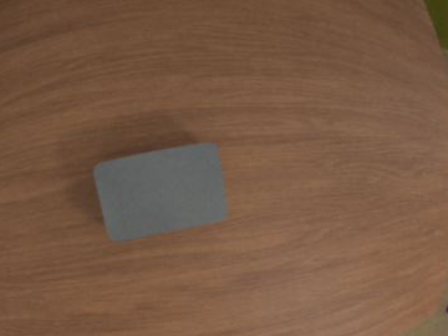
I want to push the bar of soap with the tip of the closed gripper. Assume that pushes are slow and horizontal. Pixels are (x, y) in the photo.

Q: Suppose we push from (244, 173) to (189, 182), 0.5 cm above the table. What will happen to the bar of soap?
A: It slides along with almost no turn.
